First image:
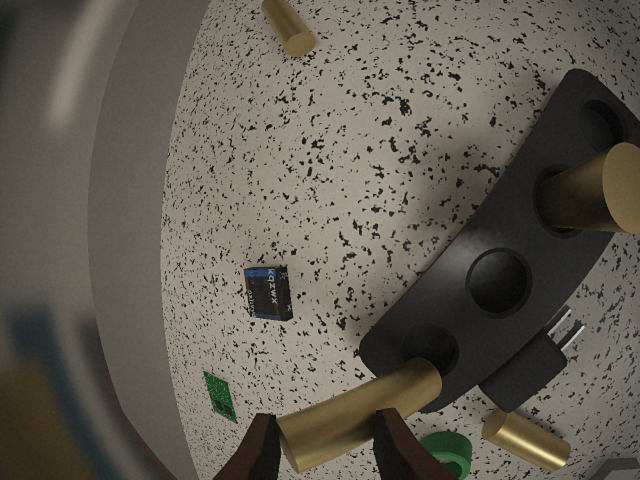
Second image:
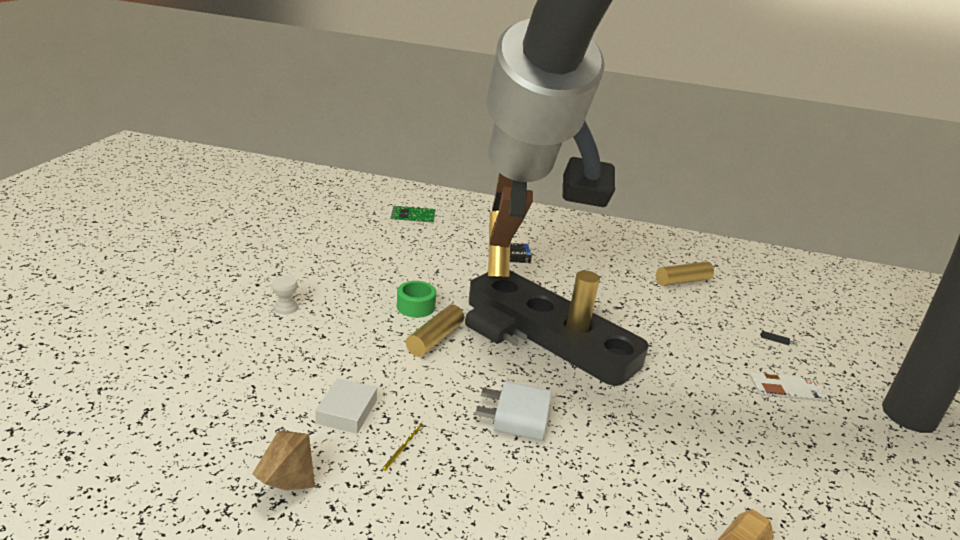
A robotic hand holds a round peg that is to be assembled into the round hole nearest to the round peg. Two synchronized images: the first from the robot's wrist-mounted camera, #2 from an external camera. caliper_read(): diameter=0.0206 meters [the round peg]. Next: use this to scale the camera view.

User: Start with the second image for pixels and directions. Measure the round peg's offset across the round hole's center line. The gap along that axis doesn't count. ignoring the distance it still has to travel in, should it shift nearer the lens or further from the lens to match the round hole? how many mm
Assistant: further from the lens, 1.1 mm
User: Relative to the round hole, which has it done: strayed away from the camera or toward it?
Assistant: toward
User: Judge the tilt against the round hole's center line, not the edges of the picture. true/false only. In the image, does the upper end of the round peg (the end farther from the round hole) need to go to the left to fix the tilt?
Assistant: false
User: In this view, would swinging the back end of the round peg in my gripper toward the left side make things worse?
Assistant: Yes
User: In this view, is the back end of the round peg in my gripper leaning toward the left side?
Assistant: Yes
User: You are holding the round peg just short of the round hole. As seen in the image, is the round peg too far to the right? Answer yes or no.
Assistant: No
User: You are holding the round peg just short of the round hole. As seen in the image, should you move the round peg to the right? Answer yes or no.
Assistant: Yes
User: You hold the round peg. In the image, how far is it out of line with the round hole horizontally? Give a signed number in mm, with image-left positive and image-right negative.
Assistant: +7.6 mm
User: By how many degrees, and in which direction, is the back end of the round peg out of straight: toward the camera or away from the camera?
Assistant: 32.2°, away from the camera
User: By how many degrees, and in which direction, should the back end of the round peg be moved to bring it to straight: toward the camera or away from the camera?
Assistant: 32.2°, toward the camera
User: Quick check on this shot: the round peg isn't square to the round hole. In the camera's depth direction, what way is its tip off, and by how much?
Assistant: Toward the camera, 32.2°
